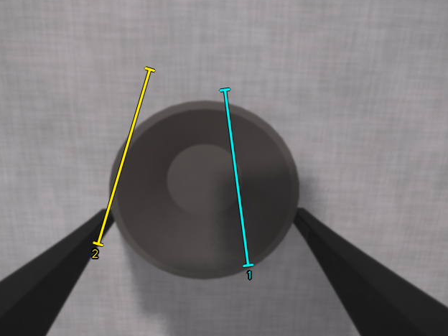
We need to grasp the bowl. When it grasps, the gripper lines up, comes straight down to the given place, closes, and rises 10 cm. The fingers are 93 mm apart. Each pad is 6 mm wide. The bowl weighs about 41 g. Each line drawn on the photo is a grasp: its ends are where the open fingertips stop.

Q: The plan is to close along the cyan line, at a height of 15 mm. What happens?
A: It's held firmly, and lifts cleanly.
